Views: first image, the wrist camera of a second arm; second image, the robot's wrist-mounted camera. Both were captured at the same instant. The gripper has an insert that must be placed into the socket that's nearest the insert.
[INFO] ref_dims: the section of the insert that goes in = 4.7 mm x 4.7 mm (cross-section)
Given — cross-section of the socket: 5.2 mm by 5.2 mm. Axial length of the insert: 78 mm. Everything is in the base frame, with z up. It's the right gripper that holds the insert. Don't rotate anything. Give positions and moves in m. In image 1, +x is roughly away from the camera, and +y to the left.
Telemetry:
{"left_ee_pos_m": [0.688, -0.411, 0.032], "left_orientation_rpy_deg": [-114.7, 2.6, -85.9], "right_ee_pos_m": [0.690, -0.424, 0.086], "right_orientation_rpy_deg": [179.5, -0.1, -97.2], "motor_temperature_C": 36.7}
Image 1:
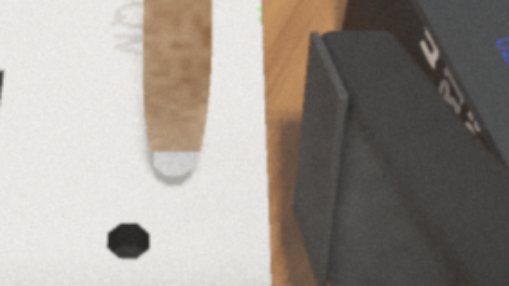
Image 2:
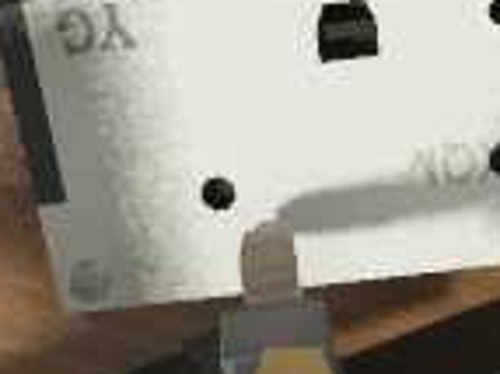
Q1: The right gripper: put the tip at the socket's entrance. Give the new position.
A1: [0.683, -0.419, 0.079]
